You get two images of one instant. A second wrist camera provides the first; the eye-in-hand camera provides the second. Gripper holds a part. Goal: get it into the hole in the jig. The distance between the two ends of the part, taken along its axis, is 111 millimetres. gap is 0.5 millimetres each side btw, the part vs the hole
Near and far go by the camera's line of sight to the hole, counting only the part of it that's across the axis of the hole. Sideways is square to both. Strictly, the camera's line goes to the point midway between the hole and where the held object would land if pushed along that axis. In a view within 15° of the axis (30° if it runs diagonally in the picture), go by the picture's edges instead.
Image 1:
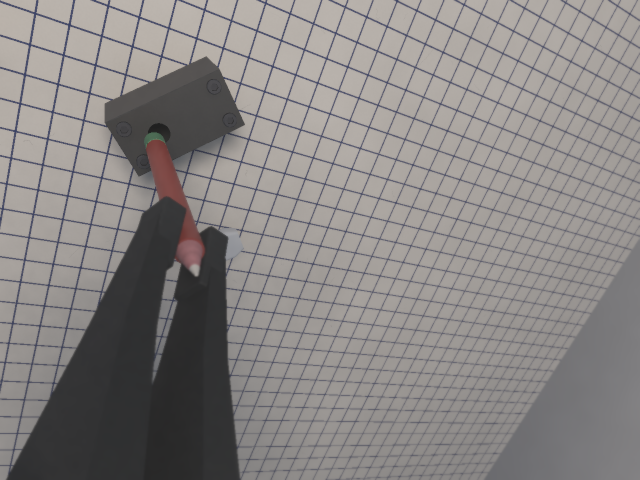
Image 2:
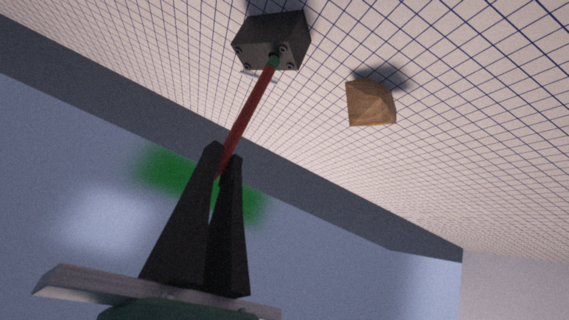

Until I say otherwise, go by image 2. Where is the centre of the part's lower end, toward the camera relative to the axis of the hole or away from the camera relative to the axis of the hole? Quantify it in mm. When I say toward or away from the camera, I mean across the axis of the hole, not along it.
Toward, 2.9 mm
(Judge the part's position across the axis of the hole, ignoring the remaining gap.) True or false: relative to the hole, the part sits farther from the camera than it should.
False
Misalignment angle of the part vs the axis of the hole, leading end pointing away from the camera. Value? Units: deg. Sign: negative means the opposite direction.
0
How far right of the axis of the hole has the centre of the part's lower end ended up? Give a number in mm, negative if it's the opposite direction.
1.7
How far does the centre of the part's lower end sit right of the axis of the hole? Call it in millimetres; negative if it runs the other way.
1.7
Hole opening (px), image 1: (159, 133)
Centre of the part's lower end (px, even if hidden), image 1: (154, 141)
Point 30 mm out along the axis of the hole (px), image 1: (166, 155)
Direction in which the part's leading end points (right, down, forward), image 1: [-0.36, -0.46, 0.81]
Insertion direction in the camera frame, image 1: [-0.35, -0.45, 0.82]
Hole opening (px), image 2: (273, 57)
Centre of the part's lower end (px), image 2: (275, 58)
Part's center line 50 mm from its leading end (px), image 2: (248, 109)
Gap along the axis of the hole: 3.0 mm
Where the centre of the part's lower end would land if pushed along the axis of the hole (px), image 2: (276, 55)
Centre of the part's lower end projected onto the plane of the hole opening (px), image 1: (153, 139)
